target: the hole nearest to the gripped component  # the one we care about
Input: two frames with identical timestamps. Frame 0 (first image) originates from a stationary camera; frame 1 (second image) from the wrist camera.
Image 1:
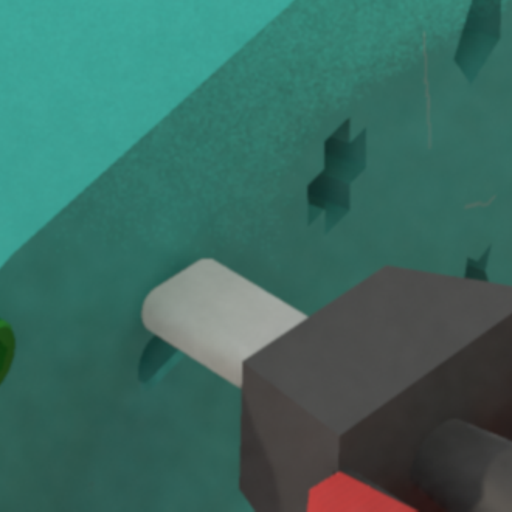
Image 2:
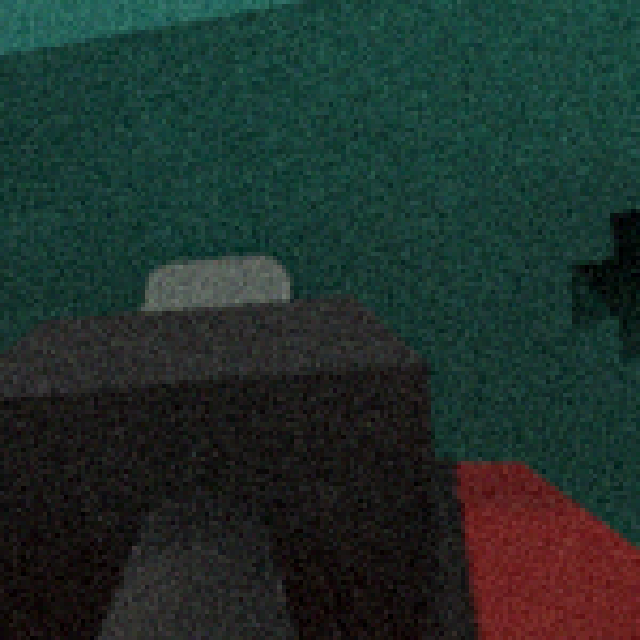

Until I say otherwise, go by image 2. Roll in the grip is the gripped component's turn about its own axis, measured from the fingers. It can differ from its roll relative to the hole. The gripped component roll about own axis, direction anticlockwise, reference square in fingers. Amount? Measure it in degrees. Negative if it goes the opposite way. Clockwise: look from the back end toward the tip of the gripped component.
5

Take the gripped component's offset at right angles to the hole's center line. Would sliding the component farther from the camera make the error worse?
No

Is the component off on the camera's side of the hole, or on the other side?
the camera's side

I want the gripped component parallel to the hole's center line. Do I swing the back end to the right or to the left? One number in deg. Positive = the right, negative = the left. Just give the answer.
11

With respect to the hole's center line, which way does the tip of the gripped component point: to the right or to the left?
Right

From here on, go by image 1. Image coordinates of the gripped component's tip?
(177, 291)

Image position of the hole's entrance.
(171, 343)

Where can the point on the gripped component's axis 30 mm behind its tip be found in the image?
(466, 471)

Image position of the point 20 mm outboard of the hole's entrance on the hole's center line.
(383, 429)

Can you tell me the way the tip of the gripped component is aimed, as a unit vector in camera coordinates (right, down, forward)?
[-0.67, -0.37, 0.64]

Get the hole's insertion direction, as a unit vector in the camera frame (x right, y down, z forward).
[-0.80, -0.26, 0.54]

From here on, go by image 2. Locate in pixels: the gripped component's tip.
(217, 286)

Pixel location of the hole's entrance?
(230, 366)

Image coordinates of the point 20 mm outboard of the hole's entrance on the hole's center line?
(292, 530)

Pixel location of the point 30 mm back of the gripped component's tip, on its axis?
(201, 574)

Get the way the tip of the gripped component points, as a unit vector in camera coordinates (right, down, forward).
[0.00, -0.39, 0.92]

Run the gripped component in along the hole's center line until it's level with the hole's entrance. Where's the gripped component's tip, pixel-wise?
(215, 280)

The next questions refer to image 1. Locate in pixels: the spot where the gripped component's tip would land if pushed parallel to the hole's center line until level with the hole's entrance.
(167, 288)

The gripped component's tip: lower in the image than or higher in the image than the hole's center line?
Higher

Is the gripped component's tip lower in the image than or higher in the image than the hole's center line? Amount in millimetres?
Higher, 4.1 mm
